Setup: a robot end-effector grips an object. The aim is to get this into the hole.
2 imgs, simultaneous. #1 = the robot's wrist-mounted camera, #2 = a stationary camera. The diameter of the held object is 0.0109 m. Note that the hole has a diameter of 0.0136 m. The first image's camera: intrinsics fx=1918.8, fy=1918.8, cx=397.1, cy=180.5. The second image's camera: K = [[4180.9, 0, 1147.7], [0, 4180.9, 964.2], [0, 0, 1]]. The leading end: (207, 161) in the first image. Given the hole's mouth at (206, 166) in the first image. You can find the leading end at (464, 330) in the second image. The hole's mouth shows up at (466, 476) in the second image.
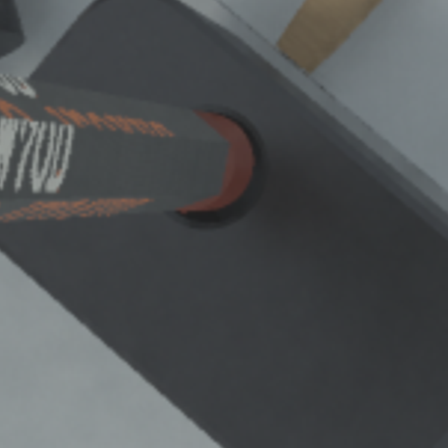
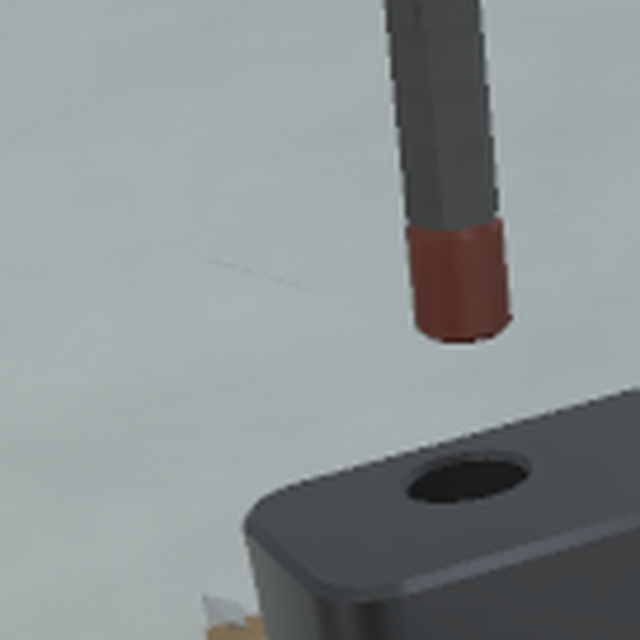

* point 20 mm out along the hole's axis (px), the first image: (162, 153)
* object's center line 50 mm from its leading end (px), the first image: (91, 155)
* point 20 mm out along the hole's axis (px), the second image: (435, 309)
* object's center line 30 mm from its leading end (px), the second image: (438, 67)
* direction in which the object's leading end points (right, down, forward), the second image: [0.01, 0.88, 0.47]
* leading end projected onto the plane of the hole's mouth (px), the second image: (487, 462)
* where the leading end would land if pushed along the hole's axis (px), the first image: (239, 171)
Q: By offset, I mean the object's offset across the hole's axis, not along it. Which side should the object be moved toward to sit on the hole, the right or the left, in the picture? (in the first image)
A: left
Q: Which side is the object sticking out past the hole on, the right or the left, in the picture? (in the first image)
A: right
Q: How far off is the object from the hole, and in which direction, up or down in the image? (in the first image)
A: 0.6 mm down
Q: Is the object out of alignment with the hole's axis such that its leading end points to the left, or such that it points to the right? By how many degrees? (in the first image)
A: left, 3 degrees
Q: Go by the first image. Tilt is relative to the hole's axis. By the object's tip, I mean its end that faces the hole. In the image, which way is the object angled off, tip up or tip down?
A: Tip up
